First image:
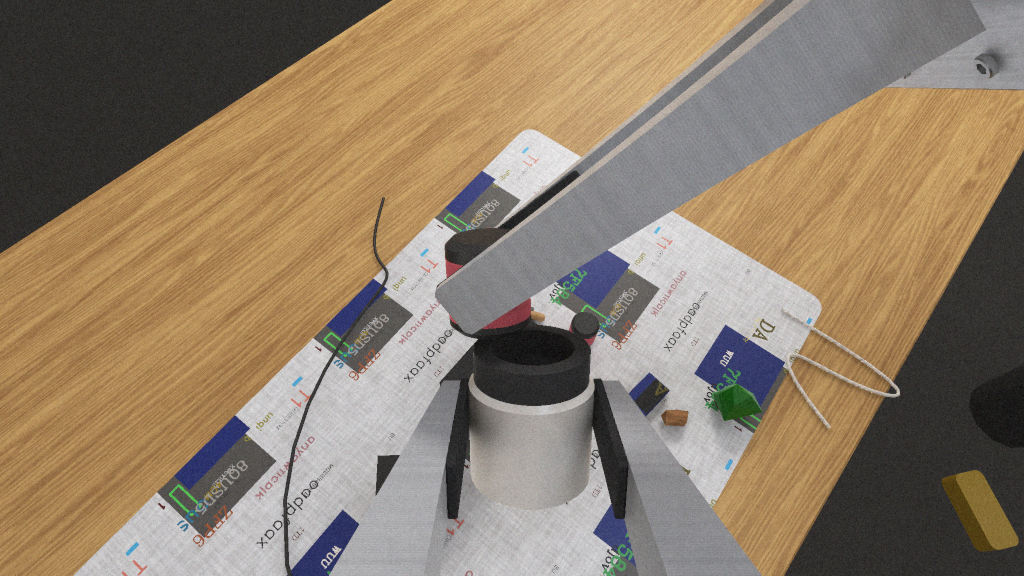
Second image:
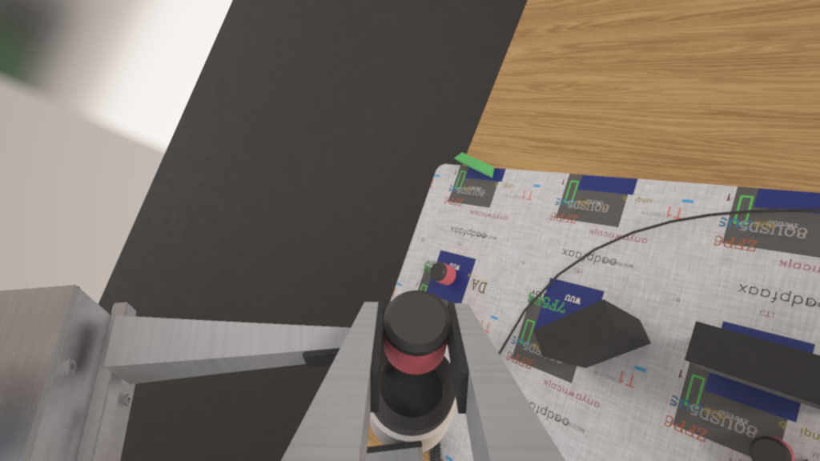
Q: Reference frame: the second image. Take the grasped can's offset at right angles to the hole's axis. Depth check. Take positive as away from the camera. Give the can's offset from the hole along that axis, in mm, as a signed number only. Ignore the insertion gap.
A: +12
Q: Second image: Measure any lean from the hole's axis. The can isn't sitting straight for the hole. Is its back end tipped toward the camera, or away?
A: Away
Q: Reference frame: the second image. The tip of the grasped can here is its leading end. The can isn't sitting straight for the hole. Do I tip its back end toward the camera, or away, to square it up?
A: Toward
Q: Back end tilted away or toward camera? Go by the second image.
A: away
